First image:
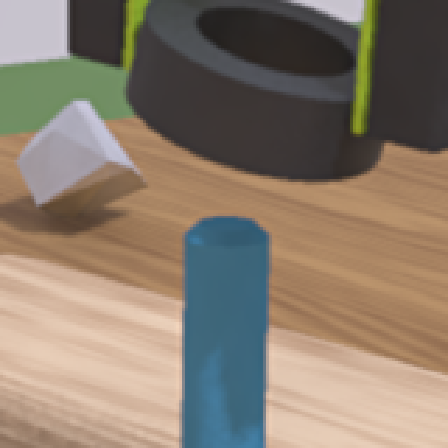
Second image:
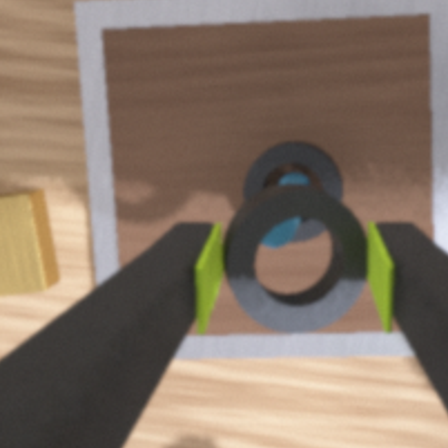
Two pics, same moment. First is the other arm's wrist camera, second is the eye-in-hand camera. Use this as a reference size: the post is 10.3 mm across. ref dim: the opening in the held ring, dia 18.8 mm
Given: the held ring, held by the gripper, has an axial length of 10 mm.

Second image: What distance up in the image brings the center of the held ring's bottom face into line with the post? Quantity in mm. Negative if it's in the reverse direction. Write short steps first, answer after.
Leading end at x=290, y=251, post at x=273, y=228
Gap along the axis ≈ 13.3 mm
Pushed straight on, it lands at x=295, y=238
Its miss has a component of 9.4 px down in the image
Scale that way ≈ 4.15 px/mm
Offset = 9.4 / 4.15 = 2.3 mm
=> 2.3
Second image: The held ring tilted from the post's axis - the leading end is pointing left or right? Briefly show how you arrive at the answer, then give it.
Leading end at x=290, y=251
10 mm back along its center line: x=300, y=262
If it were straight, that would be at x=285, y=262
The difference has a component of 14.2 px right
At about 4.8 px/mm, that's 14.2 / 4.8 = 3.0 mm
Its rear end leans asin(3.0 / 10) = 17° that way, so its leading end points left
=> left
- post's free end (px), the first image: x=227, y=223
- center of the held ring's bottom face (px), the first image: x=253, y=121
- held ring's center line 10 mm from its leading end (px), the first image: x=275, y=42
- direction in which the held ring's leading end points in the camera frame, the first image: [-0.26, 0.89, 0.37]
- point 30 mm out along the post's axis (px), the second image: x=256, y=259
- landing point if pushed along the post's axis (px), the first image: x=250, y=234
